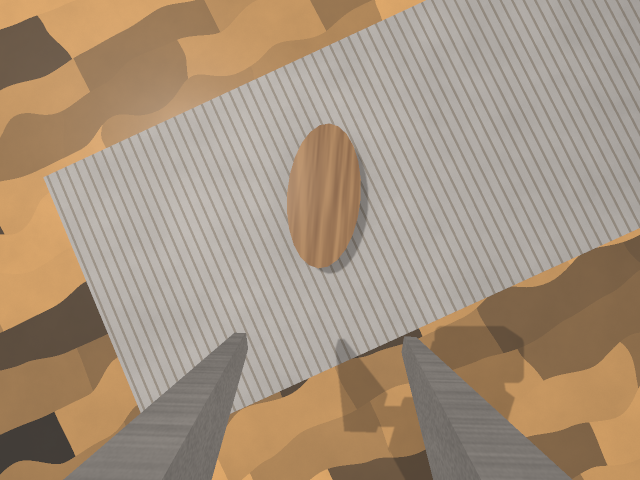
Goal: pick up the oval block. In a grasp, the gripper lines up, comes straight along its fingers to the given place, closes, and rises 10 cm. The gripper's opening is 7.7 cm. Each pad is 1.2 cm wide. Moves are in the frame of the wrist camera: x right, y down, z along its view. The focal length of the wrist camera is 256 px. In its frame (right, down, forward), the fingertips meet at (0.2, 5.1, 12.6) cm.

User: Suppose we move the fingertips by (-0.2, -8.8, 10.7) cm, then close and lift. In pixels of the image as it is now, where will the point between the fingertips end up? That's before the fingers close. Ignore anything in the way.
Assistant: (319, 198)

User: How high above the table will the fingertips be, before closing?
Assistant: 0.9 cm

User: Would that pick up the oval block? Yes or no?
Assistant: Yes

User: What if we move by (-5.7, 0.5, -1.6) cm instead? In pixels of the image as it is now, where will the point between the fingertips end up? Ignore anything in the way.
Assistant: (193, 368)

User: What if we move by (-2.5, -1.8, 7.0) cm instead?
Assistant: (290, 282)

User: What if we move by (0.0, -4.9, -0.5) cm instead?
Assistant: (324, 242)

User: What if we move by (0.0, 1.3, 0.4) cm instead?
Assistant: (324, 364)
